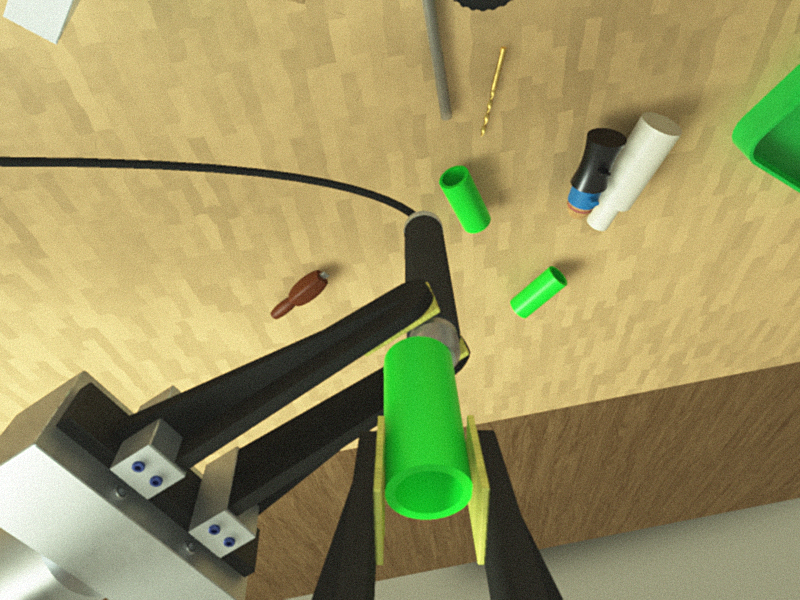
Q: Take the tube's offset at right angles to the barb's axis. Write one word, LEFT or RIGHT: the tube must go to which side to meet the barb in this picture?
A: RIGHT
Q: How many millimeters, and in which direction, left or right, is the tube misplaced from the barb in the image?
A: 5.6 mm, left
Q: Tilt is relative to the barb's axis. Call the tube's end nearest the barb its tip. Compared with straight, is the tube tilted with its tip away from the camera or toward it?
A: It's tilted with its tip toward the camera.
